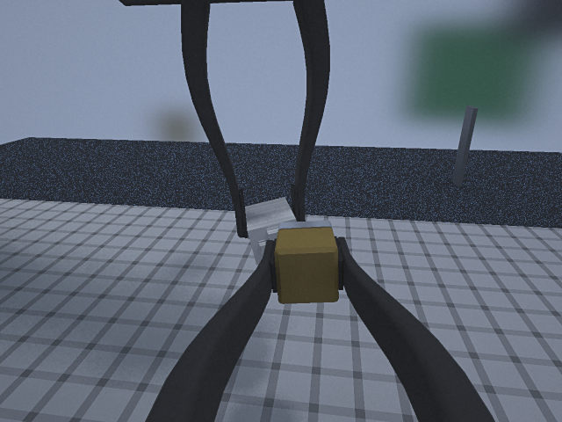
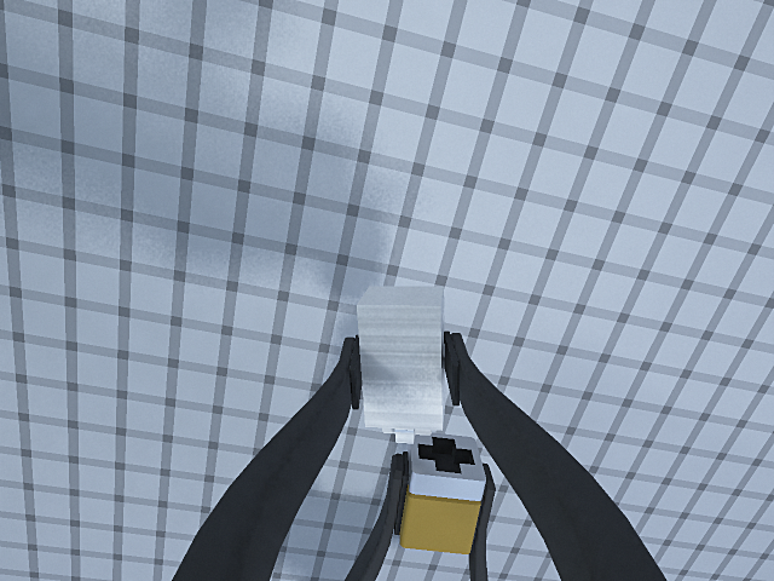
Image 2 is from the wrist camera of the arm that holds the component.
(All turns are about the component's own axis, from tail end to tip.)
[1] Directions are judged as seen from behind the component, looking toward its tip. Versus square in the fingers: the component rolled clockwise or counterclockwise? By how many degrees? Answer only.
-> 8° clockwise
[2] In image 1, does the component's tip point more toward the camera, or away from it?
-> toward
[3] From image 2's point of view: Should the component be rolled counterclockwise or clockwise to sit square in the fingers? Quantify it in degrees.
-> 8° counterclockwise
